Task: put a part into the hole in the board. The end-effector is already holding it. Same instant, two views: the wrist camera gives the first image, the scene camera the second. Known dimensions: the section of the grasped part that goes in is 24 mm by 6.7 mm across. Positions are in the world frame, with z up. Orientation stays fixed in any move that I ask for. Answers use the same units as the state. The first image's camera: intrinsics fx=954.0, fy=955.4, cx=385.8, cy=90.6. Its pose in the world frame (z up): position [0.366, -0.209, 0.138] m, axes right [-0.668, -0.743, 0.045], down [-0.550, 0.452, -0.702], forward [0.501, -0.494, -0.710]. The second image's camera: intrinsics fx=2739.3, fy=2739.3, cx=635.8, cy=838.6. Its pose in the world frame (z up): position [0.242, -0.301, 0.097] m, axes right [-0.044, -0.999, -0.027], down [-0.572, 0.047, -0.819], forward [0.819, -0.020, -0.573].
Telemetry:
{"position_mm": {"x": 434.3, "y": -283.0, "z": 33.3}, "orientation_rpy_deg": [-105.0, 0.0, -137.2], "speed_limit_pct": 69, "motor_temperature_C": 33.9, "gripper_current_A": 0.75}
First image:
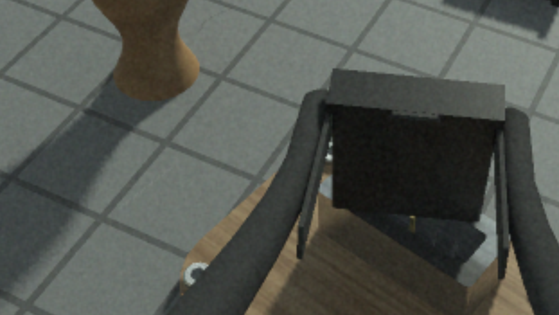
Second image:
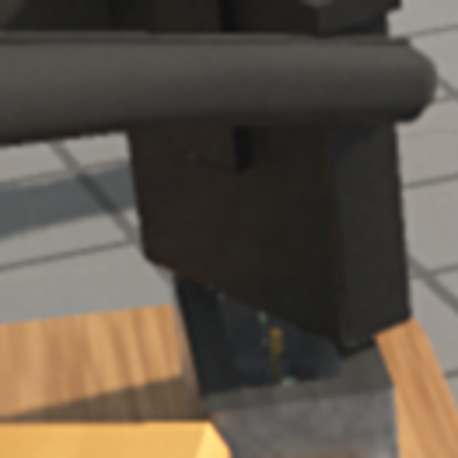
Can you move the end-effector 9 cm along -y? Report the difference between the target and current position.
{"x": 0.0, "y": -90.0, "z": 0.0}
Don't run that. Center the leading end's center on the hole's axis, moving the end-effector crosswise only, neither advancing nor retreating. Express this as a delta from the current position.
{"x": -1.8, "y": 0.1, "z": 0.0}
